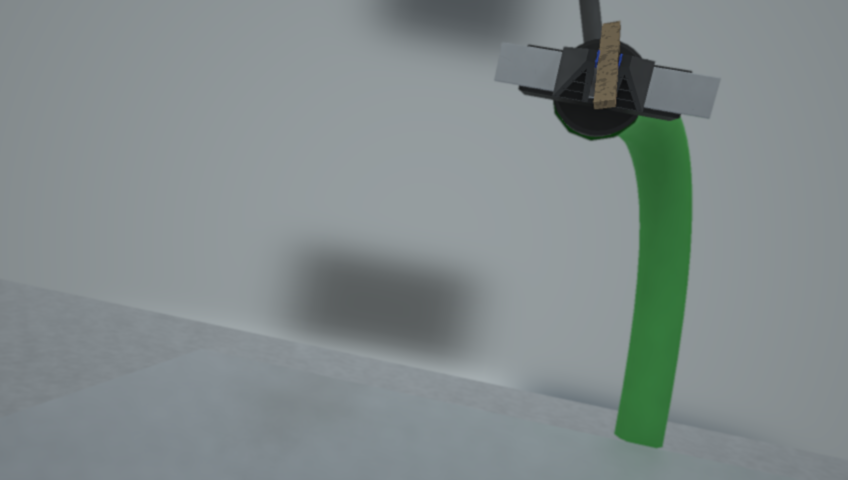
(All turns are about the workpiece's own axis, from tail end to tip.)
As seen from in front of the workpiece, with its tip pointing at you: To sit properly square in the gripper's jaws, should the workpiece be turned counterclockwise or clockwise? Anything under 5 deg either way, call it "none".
clockwise
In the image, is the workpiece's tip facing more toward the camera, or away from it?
toward
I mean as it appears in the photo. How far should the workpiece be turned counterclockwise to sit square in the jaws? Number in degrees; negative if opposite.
-18
